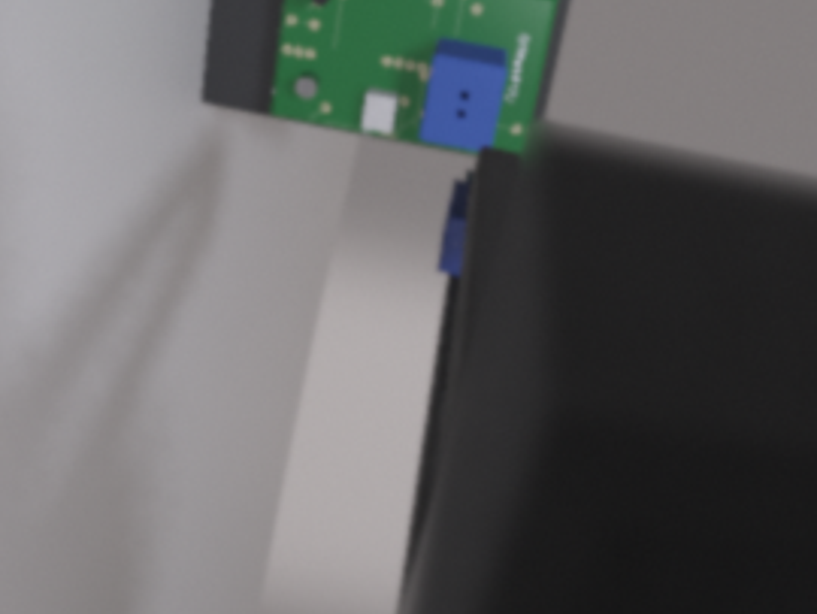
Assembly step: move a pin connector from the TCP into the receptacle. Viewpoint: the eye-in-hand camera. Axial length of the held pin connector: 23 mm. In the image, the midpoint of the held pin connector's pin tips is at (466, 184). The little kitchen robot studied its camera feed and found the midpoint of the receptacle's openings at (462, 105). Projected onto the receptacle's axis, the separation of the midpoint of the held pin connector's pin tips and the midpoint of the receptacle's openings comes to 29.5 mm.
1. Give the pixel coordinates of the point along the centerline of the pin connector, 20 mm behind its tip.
(461, 240)
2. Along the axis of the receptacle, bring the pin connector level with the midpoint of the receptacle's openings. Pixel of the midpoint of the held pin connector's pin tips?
(474, 108)
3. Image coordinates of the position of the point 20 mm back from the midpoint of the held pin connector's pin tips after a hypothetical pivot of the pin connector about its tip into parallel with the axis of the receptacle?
(460, 253)
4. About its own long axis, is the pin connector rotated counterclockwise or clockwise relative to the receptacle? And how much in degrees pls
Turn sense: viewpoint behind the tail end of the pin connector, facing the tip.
Can't tell exactly from this view: somewhere between 9° clockwise and 21° counterclockwise. A closer look or another angle would help.
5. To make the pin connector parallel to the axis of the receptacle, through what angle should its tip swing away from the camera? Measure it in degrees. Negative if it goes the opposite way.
-5
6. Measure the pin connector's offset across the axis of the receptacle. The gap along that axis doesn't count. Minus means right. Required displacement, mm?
2.2 mm
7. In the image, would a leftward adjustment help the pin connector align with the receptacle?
Yes
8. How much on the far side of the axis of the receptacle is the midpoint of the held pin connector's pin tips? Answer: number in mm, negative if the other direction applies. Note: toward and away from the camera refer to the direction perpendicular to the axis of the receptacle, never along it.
0.3
